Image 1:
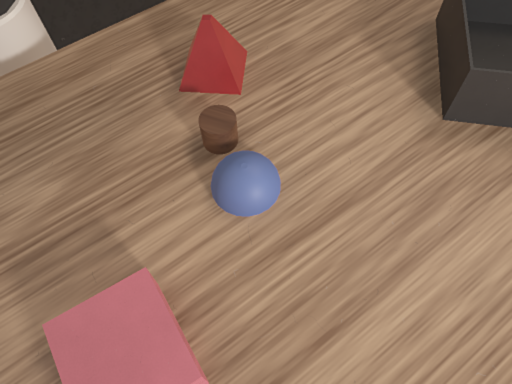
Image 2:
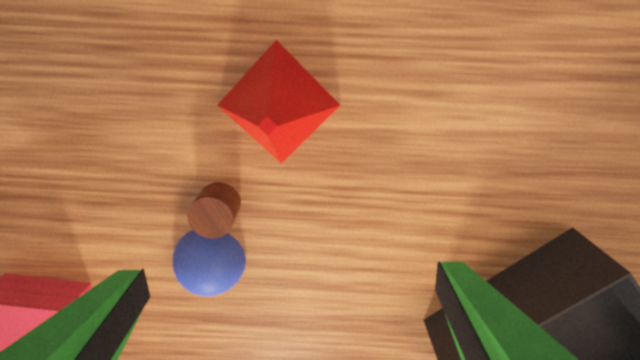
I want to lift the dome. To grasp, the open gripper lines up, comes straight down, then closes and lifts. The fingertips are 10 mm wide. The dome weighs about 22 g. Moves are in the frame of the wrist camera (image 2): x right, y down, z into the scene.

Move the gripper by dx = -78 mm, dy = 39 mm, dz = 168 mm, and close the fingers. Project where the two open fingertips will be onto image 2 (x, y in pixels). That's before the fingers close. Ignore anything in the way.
(145, 273) and (256, 270)

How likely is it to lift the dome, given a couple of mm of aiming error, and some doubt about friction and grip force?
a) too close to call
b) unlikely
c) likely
c

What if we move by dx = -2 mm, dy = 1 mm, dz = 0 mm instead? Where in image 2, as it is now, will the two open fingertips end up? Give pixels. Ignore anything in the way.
(138, 284) and (426, 277)

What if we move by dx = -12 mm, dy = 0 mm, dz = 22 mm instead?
(139, 265) and (378, 259)
